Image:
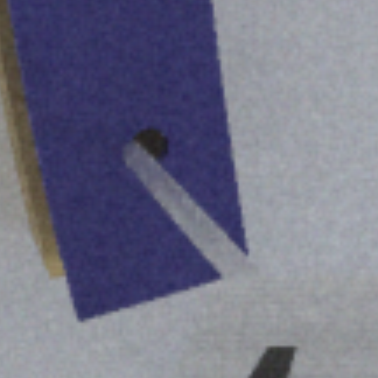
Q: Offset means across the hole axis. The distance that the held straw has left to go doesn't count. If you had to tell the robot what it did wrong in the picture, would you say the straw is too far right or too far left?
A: I'd say it's too far left.
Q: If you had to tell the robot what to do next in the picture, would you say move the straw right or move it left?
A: I'd say move it right.
